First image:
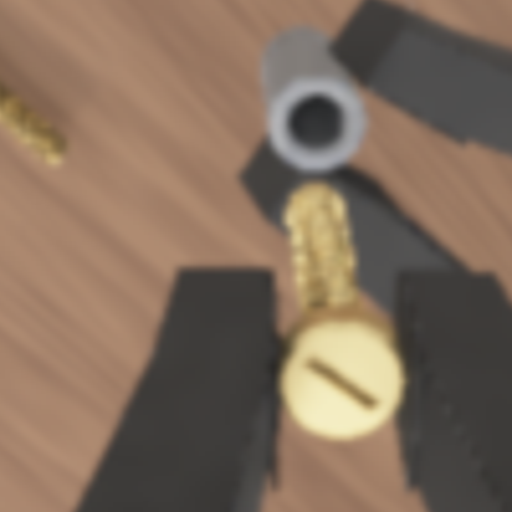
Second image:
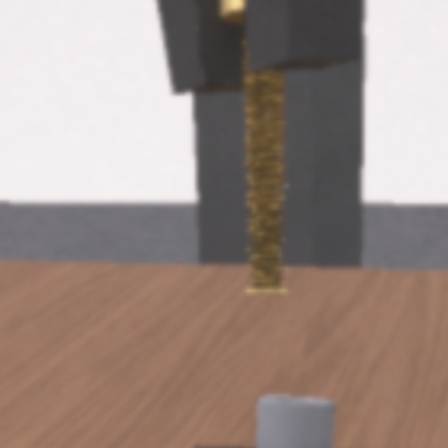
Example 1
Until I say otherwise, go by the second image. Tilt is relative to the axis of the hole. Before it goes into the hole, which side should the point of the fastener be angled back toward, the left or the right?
It should be angled back toward the left.
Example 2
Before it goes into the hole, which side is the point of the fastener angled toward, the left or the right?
It's angled toward the right.
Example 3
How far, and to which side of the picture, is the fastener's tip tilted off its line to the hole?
4° to the right
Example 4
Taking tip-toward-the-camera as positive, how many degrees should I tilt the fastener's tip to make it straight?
3 degrees
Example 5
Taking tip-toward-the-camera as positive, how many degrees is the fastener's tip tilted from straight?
-3 degrees
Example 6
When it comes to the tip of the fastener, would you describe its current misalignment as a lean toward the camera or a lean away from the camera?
Away
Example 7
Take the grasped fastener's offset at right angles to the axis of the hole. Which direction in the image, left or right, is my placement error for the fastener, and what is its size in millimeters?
Left, 6 mm
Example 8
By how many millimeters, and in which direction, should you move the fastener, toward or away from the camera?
3 mm away from the camera
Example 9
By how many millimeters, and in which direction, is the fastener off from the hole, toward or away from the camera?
3 mm toward the camera
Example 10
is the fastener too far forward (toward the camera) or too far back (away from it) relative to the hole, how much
too far forward, 3 mm
